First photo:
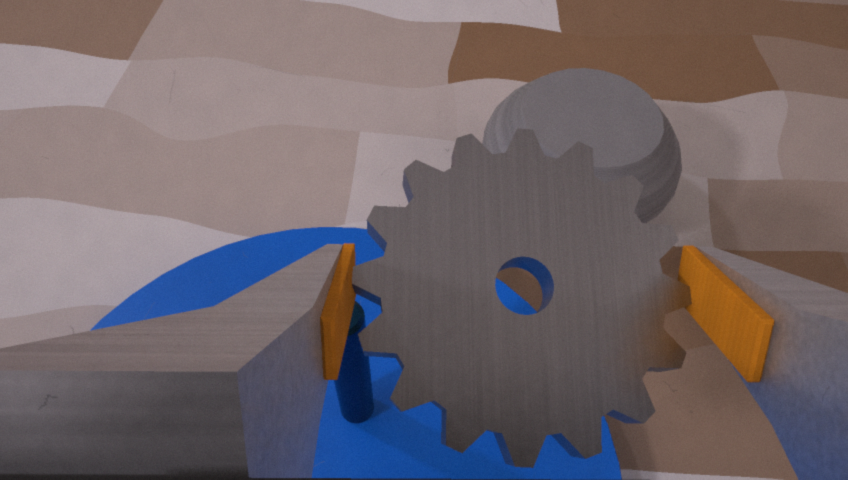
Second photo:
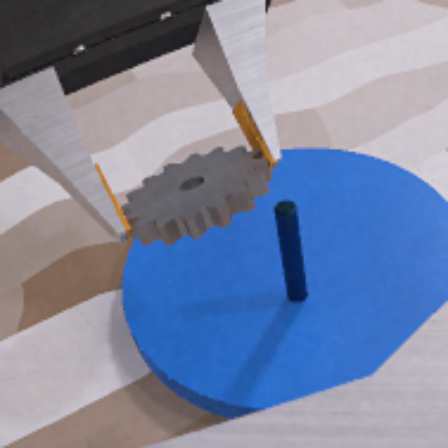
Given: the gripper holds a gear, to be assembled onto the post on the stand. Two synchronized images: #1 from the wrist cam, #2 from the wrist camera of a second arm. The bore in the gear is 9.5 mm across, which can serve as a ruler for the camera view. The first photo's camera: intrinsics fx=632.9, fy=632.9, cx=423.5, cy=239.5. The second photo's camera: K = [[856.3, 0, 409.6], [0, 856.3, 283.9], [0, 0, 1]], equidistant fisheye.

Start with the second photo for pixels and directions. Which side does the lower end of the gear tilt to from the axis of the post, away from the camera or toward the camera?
toward
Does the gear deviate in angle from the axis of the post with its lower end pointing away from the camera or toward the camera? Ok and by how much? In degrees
17° toward
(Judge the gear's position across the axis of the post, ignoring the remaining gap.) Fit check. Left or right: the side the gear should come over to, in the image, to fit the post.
Right
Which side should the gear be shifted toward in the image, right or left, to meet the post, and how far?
Right, 30 mm
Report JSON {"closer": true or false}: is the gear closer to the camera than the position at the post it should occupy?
{"closer": true}
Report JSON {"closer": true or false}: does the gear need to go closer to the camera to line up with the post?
{"closer": false}
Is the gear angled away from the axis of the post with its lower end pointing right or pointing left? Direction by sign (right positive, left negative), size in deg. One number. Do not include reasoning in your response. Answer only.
10
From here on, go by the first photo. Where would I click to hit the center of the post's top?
(342,314)
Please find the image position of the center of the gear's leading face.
(515,294)
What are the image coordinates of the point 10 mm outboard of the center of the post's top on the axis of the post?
(337,288)
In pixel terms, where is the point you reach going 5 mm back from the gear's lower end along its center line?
(521,288)
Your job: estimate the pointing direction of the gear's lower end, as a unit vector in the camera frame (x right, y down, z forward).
[-0.07, 0.28, 0.96]
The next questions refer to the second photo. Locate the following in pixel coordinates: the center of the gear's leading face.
(199,201)
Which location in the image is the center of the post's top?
(285,206)
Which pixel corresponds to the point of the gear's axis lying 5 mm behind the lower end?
(194,189)
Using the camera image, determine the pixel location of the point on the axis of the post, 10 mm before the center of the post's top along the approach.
(282,186)
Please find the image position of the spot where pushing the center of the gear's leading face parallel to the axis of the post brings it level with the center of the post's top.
(206,235)
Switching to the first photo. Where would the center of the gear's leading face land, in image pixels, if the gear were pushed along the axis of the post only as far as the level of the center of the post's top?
(502,338)
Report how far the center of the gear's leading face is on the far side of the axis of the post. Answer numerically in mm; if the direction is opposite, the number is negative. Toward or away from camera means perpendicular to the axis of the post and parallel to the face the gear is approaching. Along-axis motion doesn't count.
-3
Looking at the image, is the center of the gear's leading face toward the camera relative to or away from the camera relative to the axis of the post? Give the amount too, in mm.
3 mm toward
